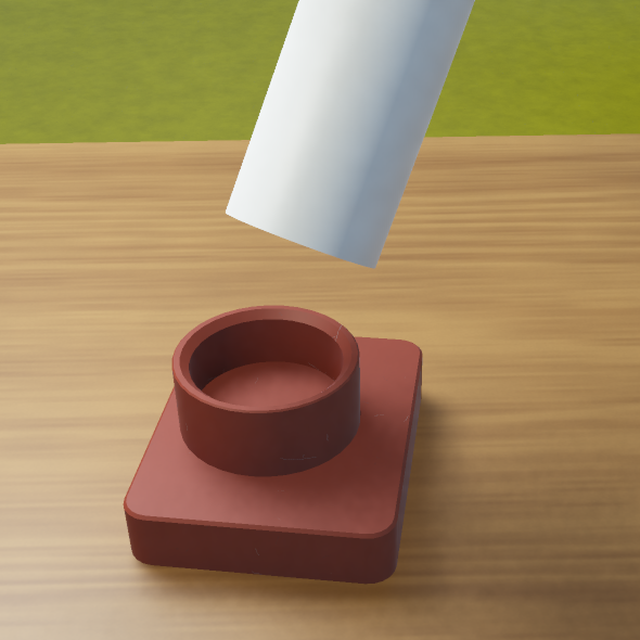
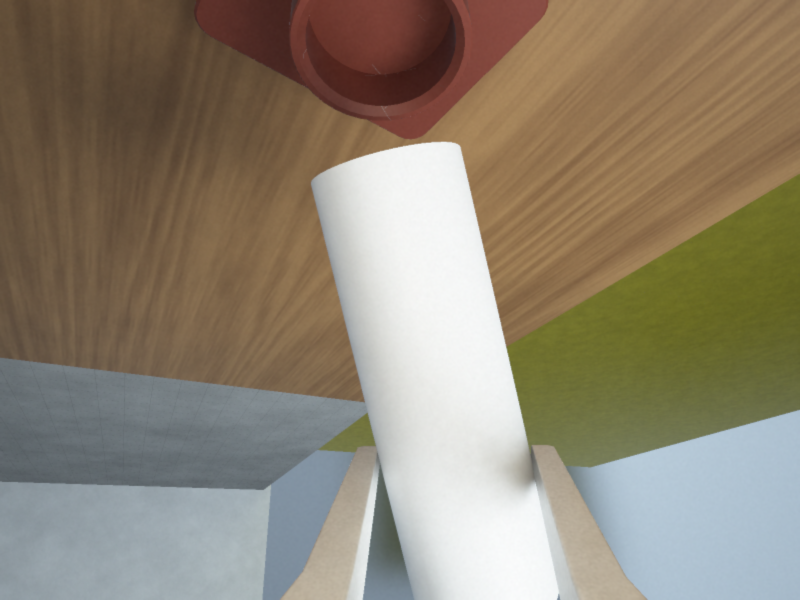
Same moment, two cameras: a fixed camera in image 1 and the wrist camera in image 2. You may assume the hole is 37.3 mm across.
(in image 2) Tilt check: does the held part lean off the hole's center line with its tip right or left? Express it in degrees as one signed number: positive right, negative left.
-12
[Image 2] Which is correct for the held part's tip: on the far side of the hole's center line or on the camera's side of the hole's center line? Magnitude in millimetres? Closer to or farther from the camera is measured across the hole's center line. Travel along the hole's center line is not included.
10.7 mm to the far side
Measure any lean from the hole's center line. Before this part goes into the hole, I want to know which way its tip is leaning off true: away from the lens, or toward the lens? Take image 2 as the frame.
Toward the lens
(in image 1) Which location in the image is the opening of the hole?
[265, 354]
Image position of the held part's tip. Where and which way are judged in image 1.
[300, 240]
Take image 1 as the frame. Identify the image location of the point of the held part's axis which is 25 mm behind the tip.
[338, 135]
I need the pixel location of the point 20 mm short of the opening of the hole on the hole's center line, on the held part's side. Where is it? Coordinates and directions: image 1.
[260, 283]
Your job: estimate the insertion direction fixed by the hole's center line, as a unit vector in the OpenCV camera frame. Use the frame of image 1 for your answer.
[0.01, 0.80, 0.60]
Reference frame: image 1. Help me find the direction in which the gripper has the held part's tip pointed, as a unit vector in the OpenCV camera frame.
[-0.35, 0.93, 0.15]
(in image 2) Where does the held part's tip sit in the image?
[385, 167]
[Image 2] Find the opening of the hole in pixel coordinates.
[381, 51]
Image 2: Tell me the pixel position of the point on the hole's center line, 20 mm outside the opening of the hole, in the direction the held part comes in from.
[383, 107]
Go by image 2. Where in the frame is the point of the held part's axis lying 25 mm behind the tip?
[409, 269]
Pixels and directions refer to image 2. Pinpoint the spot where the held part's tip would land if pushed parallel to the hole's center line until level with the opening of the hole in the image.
[383, 87]
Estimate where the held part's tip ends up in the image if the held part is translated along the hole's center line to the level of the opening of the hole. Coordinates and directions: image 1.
[305, 341]
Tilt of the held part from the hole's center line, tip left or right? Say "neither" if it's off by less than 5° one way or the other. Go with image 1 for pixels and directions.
Left
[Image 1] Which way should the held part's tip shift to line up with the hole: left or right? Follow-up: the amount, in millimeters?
9.8 mm left
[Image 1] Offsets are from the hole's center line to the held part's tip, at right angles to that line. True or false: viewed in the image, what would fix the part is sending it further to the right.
False
